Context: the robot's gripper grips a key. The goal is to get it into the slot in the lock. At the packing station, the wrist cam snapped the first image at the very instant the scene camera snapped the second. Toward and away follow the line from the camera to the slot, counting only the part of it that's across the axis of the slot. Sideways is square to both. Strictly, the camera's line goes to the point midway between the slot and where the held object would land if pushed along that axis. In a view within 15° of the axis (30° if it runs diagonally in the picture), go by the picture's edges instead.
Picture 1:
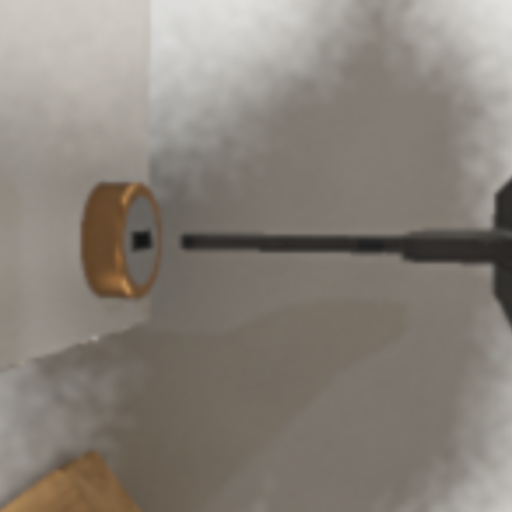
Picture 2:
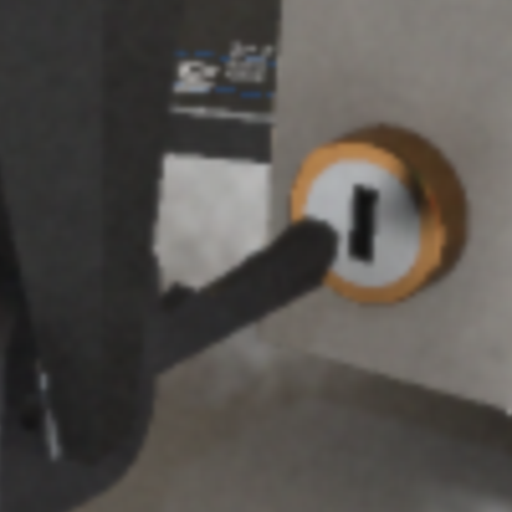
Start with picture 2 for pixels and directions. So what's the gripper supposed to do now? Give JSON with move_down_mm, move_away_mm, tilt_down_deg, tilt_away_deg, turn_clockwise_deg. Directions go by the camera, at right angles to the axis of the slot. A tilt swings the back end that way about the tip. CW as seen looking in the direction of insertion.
{"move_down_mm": 0.0, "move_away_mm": 0.0, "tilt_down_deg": 0, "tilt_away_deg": 0, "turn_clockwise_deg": 0}
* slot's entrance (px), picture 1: (141, 240)
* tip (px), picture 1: (182, 241)
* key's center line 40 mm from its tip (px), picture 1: (451, 245)
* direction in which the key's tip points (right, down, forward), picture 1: [-0.99, 0.00, 0.17]
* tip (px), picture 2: (329, 241)
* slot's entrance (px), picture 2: (363, 223)
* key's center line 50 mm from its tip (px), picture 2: (41, 392)
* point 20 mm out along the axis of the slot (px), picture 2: (259, 278)
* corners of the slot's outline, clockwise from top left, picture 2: (353, 182), (378, 189), (372, 264), (347, 257)
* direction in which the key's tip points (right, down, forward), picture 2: [0.35, -0.30, 0.89]
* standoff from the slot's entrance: 7 mm
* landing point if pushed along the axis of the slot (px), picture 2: (363, 223)
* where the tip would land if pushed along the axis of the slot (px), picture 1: (141, 240)
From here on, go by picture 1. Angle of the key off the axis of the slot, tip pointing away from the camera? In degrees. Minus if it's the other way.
0
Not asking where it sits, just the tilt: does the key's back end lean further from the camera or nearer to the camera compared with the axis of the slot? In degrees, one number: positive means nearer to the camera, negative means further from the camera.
0
